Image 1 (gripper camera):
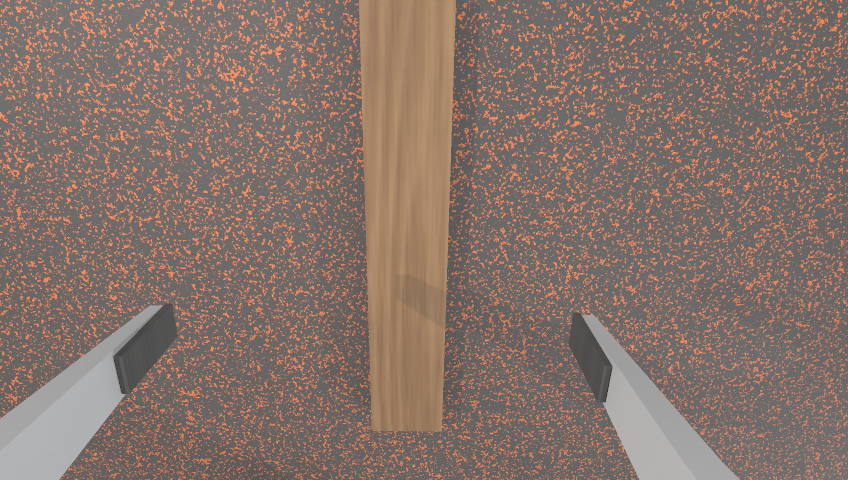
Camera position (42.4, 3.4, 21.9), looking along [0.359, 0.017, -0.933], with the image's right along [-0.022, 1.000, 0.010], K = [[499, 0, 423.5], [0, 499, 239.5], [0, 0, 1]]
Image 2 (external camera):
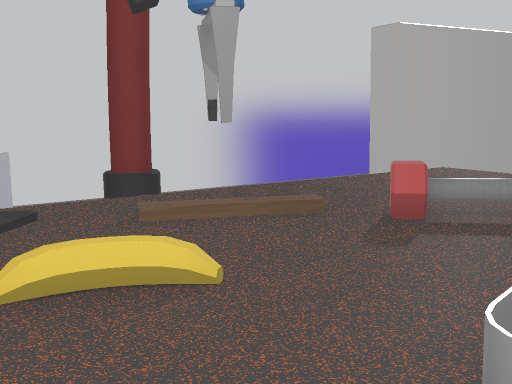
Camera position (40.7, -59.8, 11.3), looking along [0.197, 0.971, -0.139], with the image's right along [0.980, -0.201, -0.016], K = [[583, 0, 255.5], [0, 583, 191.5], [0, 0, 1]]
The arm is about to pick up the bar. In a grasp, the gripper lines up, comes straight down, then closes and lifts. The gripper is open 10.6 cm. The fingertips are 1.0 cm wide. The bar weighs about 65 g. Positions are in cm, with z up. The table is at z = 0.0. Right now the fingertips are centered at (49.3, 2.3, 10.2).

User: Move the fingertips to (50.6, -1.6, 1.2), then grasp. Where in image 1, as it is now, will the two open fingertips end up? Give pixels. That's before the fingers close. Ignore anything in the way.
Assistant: (181, 241) and (421, 247)

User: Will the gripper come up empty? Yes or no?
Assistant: Yes

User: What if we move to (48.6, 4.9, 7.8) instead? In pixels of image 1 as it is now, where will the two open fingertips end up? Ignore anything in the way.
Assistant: (292, 259) and (634, 267)

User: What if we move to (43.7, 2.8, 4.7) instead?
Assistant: (239, 84) and (560, 94)

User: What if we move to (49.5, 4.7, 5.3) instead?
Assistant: (304, 255) and (597, 262)

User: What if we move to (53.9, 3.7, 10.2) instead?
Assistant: (245, 452) and (595, 458)

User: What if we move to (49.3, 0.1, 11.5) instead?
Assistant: (57, 346) and (495, 355)

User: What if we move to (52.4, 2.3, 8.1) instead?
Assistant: (219, 370) and (540, 376)

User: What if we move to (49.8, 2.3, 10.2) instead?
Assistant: (178, 334) and (568, 342)
